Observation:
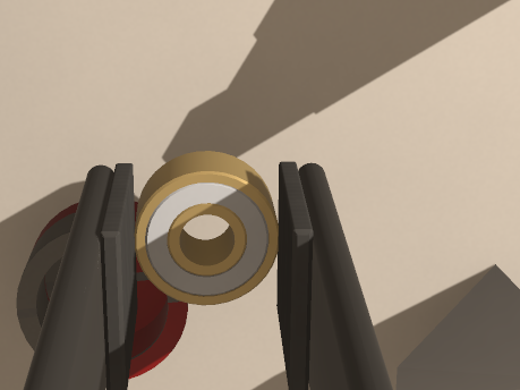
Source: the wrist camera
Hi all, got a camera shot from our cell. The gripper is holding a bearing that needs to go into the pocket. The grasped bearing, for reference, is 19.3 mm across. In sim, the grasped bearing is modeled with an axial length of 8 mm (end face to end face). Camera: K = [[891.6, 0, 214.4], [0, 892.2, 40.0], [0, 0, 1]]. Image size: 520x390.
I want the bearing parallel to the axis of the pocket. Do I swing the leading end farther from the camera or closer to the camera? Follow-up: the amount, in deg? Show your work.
Leading end at (205, 215)
10 mm back along its center line: (207, 248)
If it were straight, that would be at (205, 247)
The difference has a component of 0.4 px farther from the camera
At about 7.16 px/mm, that's 0.4 / 7.16 = 0.1 mm
Its back end leans asin(0.1 / 10) = 1° that way, so its leading end points closer to the camera
Answer: 1 degree farther

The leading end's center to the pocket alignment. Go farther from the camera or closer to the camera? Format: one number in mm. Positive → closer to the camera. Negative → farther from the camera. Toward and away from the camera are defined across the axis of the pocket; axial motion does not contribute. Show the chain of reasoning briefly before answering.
Leading end at (205, 215), pocket at (102, 306)
Gap along the axis ≈ 4.0 mm
Pushed straight in, it lands at (205, 204)
Its miss has a component of 112.8 px closer to the camera
Scale that way ≈ 6.29 px/mm
Offset = 112.8 / 6.29 = 17.9 mm
Answer: -17.9
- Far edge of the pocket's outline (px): (96, 364)
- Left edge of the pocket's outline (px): (36, 299)
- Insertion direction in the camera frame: [-0.01, -0.22, 0.97]
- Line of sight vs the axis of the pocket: 30 degrees
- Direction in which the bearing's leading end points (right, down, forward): [-0.04, -0.23, 0.97]
